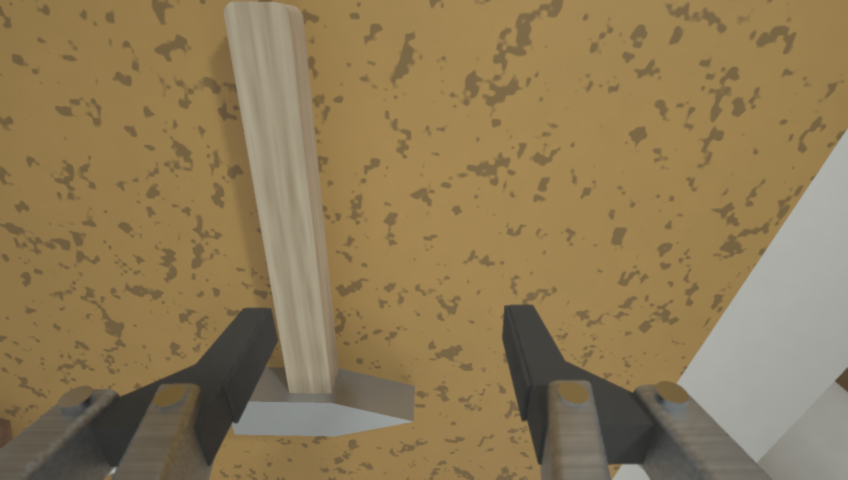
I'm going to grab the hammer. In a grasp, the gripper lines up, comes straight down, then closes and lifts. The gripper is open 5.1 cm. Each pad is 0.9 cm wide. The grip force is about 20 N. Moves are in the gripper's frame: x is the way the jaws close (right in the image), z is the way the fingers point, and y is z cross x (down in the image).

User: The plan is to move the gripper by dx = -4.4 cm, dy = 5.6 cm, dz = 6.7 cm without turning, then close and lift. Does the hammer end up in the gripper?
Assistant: Yes.

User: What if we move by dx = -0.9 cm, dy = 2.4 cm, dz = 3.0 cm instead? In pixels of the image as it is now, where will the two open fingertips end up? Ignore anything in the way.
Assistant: (292, 325) and (454, 323)

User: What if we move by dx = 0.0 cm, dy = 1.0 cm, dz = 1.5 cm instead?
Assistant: (299, 320) and (490, 318)

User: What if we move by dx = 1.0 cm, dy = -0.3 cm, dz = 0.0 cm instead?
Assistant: (318, 313) and (550, 310)

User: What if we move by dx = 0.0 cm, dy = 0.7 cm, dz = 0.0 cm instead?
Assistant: (280, 348) and (501, 346)

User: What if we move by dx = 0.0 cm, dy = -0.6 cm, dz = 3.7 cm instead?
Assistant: (311, 229) and (484, 226)

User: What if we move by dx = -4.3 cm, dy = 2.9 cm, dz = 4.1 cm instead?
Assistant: (203, 319) and (351, 317)

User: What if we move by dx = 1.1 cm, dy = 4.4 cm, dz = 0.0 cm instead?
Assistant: (346, 456) and (535, 455)
